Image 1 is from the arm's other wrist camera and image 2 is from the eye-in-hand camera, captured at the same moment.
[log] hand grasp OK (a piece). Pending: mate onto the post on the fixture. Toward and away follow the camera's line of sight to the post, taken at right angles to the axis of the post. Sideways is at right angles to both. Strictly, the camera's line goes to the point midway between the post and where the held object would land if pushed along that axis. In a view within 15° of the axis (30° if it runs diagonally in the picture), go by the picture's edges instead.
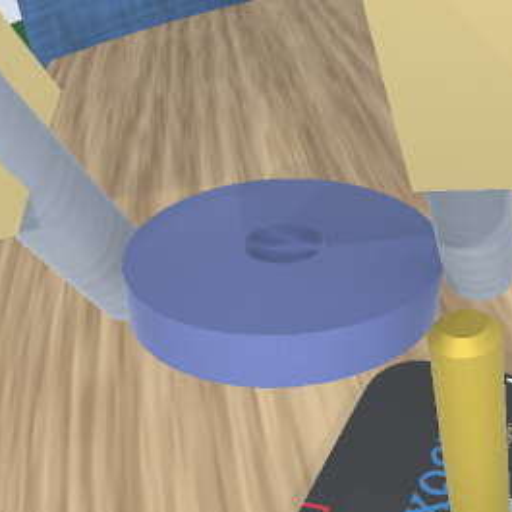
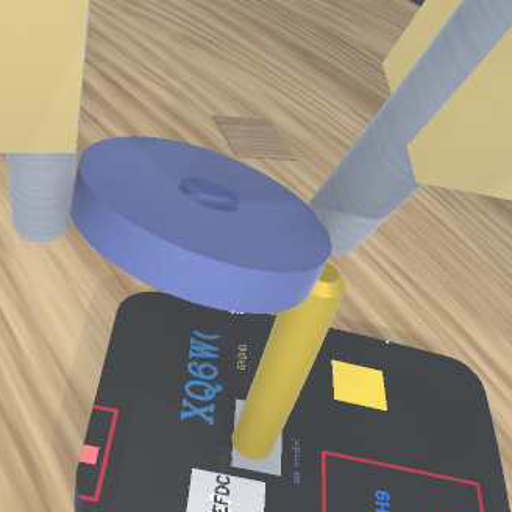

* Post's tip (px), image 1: (463, 323)
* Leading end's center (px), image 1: (283, 292)
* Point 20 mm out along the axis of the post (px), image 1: (454, 201)
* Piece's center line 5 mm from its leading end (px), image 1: (283, 261)
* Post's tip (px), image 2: (322, 270)
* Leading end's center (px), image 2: (194, 233)
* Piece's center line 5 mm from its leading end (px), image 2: (203, 208)
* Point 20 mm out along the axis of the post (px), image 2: (353, 181)
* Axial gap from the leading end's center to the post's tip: 5.7 mm
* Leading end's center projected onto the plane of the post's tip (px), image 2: (189, 258)
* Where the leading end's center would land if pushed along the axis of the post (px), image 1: (291, 322)

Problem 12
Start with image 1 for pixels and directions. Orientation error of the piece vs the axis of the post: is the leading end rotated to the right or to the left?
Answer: Left

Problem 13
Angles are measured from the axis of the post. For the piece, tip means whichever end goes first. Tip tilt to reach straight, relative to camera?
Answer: 3° away from the camera.

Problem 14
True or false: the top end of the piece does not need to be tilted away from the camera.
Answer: True

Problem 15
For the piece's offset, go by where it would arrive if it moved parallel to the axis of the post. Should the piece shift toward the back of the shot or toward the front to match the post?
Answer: Toward the front

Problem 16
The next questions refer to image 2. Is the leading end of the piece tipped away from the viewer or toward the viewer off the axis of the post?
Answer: Toward

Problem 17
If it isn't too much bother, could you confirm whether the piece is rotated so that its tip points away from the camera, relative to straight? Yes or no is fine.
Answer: No
